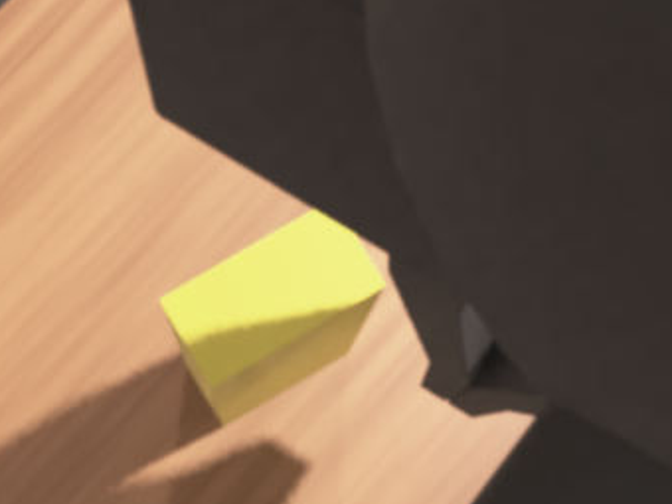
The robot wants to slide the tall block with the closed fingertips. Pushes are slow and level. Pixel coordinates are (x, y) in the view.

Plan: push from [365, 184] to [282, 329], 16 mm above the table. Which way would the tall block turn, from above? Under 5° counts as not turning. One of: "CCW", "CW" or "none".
none
